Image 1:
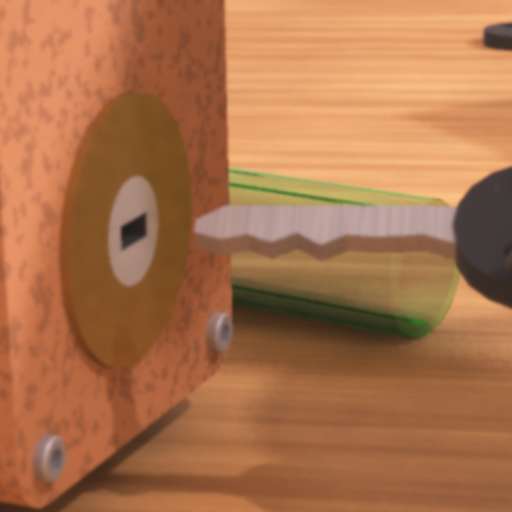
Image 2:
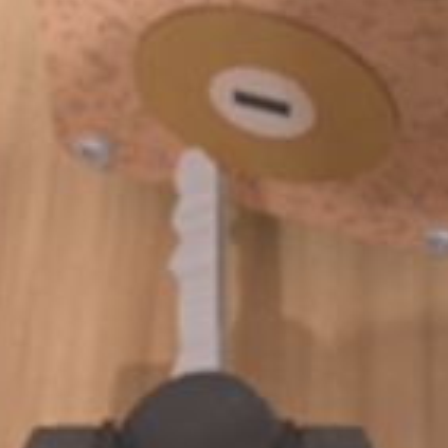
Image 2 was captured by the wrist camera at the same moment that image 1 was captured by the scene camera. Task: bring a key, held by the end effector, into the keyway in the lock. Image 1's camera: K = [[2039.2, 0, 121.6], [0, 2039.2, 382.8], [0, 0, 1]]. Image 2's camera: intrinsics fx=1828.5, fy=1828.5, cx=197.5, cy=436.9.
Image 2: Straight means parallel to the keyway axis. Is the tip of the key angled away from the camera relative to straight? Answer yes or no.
yes

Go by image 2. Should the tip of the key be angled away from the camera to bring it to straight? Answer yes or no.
no

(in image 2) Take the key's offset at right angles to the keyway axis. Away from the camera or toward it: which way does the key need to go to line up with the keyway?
away

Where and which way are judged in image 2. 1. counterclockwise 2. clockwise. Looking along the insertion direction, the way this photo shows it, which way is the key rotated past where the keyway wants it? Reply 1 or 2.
1

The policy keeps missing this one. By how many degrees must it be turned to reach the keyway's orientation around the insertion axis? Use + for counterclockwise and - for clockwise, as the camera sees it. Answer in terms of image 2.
-29°

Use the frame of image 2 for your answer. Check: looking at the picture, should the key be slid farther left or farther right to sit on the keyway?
Farther right

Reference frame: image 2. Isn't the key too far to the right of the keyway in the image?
No

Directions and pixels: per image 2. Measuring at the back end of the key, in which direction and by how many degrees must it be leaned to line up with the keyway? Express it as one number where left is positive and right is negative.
+16°

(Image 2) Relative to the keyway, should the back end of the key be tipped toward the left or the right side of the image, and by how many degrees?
Toward the left side, 16 degrees
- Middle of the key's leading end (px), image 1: (196, 234)
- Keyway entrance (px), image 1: (133, 231)
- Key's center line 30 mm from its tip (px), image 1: (481, 235)
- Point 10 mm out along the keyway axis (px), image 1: (215, 239)
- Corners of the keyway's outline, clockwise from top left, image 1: (119, 226), (146, 211), (147, 235), (120, 251)
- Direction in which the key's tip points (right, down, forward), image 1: [-0.98, -0.02, 0.18]
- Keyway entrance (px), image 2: (262, 103)
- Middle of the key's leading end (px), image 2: (196, 155)
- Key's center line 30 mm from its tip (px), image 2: (196, 404)
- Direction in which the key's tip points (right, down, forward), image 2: [0.00, -0.91, 0.41]
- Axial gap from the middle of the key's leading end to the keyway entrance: 9.9 mm
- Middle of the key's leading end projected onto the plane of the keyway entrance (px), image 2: (221, 83)
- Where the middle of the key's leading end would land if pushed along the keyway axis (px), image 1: (113, 225)

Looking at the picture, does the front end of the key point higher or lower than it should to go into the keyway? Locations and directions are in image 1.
lower

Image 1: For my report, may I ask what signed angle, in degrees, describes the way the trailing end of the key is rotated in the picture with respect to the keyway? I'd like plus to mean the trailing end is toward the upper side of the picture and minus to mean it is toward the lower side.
+5°
